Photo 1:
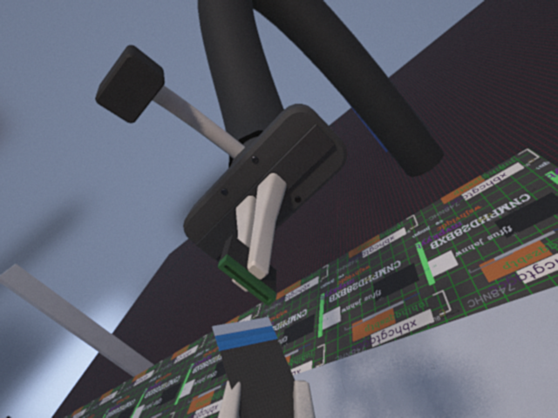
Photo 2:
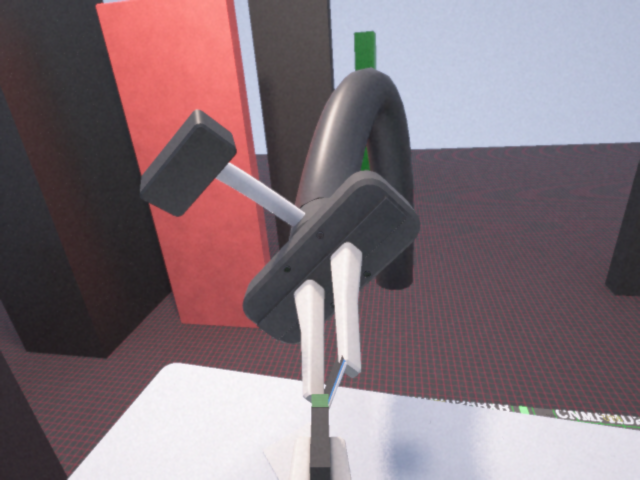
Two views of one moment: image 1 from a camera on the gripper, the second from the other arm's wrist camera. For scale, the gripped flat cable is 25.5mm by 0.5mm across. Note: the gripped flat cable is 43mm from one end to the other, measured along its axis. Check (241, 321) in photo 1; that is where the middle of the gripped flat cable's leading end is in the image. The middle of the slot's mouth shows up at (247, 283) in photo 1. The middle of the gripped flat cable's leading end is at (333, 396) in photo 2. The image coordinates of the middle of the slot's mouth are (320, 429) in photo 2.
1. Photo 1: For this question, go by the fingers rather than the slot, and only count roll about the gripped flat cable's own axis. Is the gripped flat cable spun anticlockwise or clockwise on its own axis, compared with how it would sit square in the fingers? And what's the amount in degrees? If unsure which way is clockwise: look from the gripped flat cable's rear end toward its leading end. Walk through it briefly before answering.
Across its leading end, its midline runs from (213, 326) to (267, 317)
Square in the fingers, that would run from (212, 333) to (269, 311)
So it's rolled about 25° clockwise
Final answer: Clockwise, 25°
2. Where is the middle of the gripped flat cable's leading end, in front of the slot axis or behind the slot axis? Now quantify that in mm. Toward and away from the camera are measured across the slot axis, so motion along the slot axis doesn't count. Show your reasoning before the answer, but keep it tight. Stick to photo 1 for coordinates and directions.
Photo 1: leading end at (241, 321), slot at (247, 283)
Photo 2: leading end at (333, 396), slot at (320, 429)
Let g be the gap along the axis, d the offset away from photo 1's camera, and s the offset to the right in photo 1
s ≈ -0.1 mm
In photo 1 it looks 15.1 mm out along the axis: 0.59 g + 0.8 d = 15.1
In photo 2 it looks 10.8 mm out along the axis: 0.76 g - 0.37 d - 0.53 s = 10.8
Solving: g = 17.2 mm, d = 6.2 mm
Final answer: Behind, 6.2 mm
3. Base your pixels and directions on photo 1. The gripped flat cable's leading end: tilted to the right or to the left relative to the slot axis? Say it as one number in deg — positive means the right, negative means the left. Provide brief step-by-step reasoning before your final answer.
Leading end at (241, 321)
30 mm back along its center line: (269, 397)
If it were straight, that would be at (232, 387)
The difference has a component of 39.7 px to the right
At about 2.97 px/mm, that's 39.7 / 2.97 = 13.4 mm
Its rear end leans asin(13.4 / 30) = 27° that way, so its leading end points to the left
Final answer: -27
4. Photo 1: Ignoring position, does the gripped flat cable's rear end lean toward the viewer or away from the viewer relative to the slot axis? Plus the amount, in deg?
Away, 20°
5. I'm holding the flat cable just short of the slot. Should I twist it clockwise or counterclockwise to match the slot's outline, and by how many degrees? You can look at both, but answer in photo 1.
Clockwise, 22 degrees.
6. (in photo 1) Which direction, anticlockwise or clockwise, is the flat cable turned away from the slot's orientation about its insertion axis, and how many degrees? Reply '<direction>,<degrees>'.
anticlockwise,22
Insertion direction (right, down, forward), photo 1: [0.00, -0.40, 0.92]
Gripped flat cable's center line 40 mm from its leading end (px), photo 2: (330, 376)
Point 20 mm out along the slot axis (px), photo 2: (320, 383)
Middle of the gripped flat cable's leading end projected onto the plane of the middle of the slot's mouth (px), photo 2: (335, 437)
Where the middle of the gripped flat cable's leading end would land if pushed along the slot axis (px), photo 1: (245, 294)
